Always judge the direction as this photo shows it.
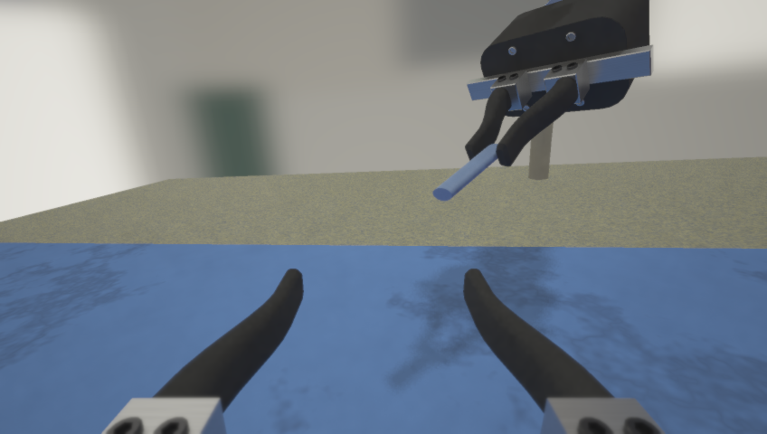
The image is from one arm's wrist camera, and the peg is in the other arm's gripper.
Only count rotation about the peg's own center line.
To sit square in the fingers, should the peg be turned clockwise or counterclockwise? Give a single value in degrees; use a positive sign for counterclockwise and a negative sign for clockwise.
-14

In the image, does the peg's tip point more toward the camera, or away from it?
Toward
